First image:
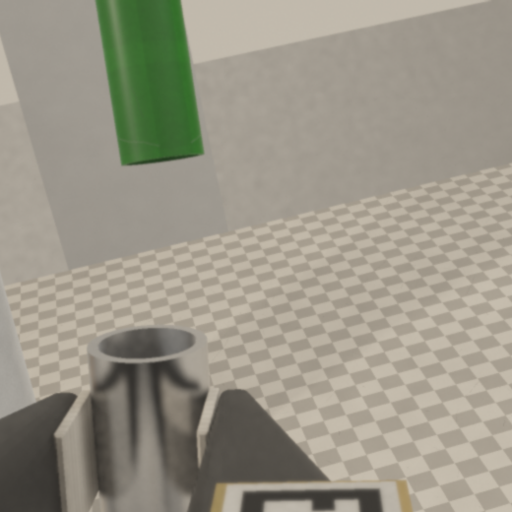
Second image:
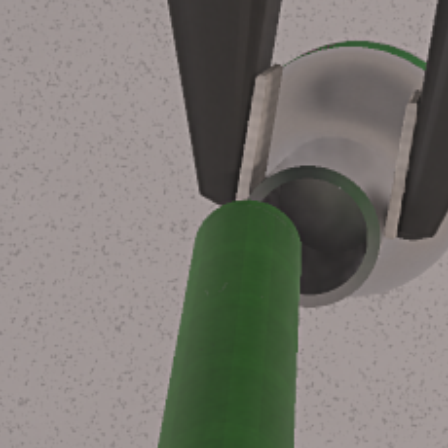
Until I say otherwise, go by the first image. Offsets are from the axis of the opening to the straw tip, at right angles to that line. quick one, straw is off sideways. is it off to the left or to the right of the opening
to the right
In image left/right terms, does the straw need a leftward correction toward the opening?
Yes
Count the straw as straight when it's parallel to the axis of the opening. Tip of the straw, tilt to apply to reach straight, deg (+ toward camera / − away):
-11°
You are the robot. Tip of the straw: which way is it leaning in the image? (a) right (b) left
a
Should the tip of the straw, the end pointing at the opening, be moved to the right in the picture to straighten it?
No
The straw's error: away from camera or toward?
Toward the camera.
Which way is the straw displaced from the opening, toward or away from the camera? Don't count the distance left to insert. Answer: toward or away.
toward
